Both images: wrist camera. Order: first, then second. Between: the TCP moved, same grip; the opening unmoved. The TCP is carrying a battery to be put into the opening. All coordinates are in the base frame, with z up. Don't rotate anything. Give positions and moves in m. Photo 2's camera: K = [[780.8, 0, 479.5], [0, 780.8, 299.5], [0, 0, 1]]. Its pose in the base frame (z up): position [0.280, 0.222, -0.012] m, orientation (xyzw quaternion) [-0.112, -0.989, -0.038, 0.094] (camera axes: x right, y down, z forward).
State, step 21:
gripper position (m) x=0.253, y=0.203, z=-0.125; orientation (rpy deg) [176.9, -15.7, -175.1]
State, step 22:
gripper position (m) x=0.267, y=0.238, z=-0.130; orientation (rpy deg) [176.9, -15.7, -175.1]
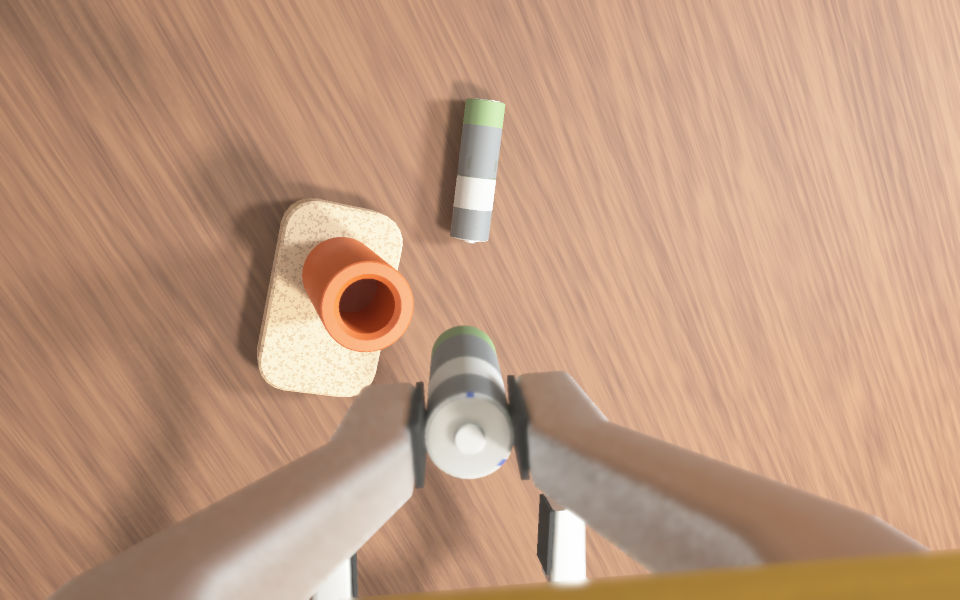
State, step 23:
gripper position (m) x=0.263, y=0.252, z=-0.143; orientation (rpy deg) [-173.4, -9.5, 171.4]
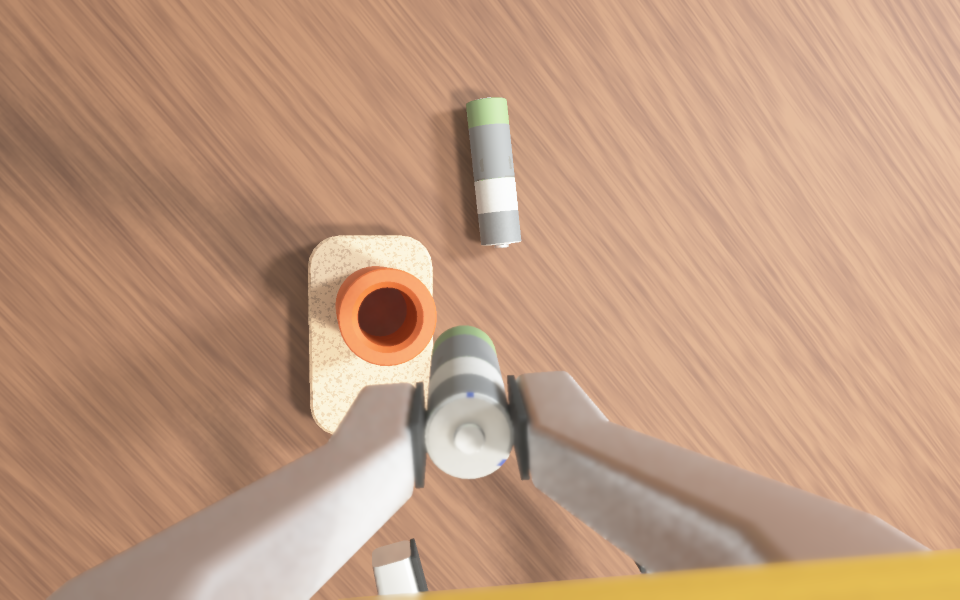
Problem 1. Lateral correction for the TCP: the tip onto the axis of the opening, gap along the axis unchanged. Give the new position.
x=0.275, y=0.244, z=-0.143
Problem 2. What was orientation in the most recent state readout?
[-173.4, -9.5, 171.4]
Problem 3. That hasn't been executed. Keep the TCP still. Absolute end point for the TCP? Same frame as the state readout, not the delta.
x=0.263, y=0.252, z=-0.143
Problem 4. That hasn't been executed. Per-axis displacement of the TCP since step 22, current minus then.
x=-0.004, y=0.014, z=-0.013
